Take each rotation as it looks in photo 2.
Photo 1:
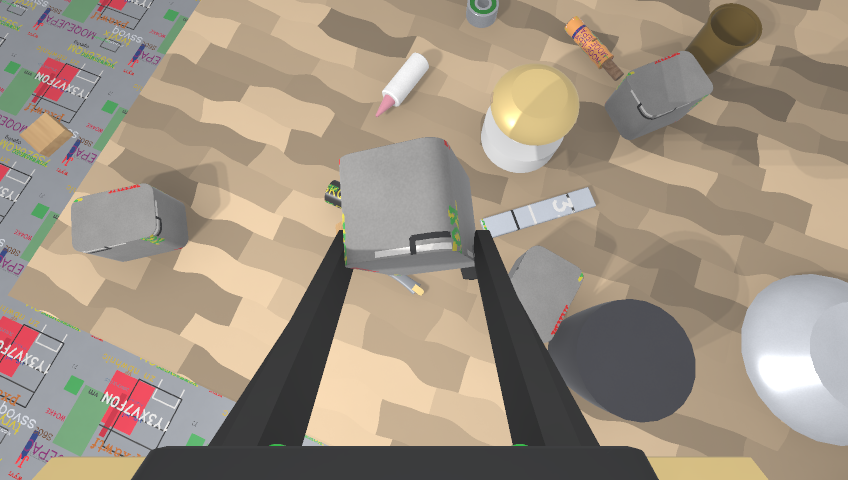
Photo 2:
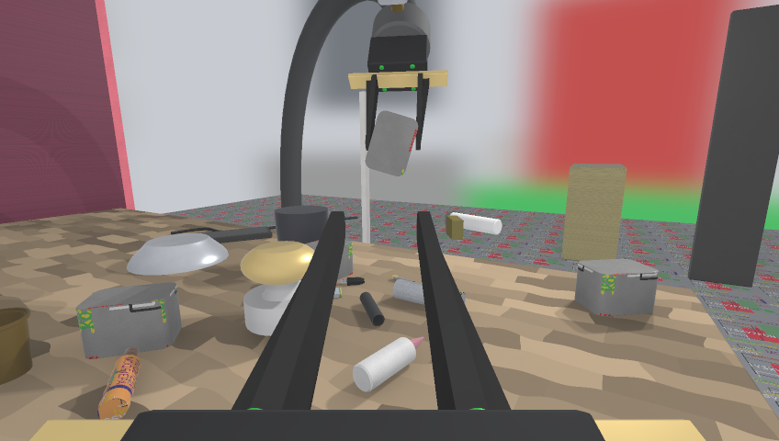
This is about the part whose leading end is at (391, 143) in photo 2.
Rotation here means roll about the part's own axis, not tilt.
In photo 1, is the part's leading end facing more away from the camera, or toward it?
Away
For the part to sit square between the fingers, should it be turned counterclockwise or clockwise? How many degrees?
17 degrees counterclockwise
